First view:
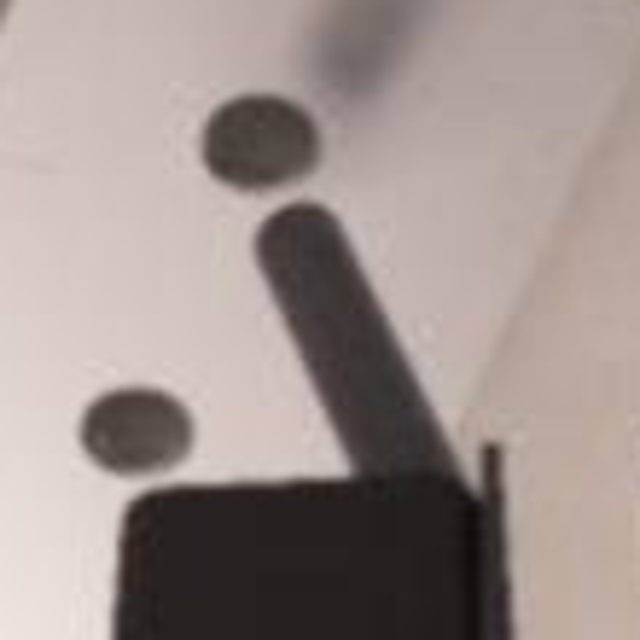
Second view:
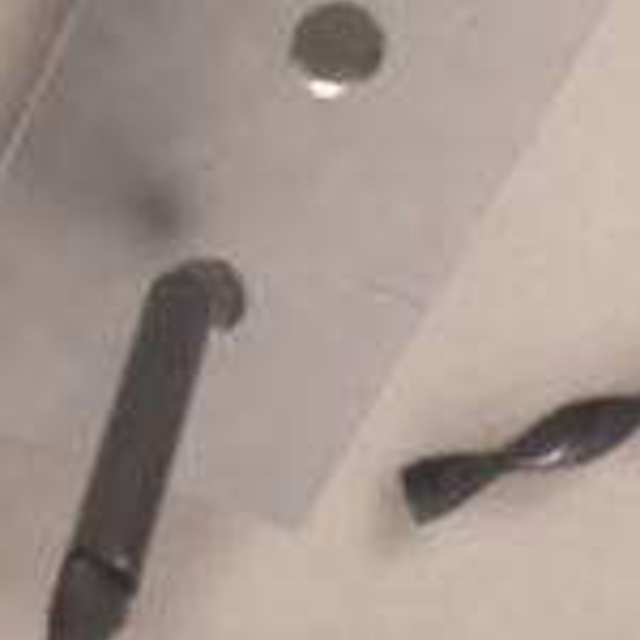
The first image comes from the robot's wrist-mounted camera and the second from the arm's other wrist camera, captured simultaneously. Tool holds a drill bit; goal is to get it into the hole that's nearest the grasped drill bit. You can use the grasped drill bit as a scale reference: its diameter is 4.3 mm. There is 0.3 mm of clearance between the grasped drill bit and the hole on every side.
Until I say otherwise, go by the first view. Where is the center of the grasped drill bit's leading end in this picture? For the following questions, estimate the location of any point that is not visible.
[296, 239]
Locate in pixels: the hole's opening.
[262, 145]
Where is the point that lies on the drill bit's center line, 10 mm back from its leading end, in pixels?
[347, 346]
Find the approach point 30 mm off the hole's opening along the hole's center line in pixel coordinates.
[259, 552]
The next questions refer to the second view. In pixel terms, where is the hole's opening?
[202, 298]
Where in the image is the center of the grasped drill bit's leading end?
[183, 297]
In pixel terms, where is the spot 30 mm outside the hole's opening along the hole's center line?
[235, 597]
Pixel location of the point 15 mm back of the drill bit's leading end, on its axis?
[135, 457]
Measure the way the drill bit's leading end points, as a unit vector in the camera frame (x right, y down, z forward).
[0.22, -0.71, 0.67]
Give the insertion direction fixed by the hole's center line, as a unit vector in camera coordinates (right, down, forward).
[-0.01, -0.66, 0.75]
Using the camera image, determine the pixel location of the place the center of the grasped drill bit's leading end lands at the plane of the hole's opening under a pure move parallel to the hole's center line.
[179, 262]
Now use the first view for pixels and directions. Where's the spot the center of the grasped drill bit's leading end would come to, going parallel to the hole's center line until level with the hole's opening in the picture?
[296, 189]
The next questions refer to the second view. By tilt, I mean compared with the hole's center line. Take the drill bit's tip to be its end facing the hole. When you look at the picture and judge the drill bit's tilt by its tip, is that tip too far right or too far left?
The tip is too far right.
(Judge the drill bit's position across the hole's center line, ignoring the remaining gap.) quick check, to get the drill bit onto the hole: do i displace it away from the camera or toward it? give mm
away from the camera, 2.7 mm
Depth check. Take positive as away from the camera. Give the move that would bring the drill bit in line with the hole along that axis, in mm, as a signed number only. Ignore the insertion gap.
+2.7
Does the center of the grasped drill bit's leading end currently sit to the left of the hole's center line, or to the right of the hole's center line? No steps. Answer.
left
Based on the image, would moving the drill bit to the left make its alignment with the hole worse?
Yes
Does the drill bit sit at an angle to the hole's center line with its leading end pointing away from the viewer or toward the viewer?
toward
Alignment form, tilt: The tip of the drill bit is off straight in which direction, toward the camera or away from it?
The tip is off straight by 3.4° toward the camera.
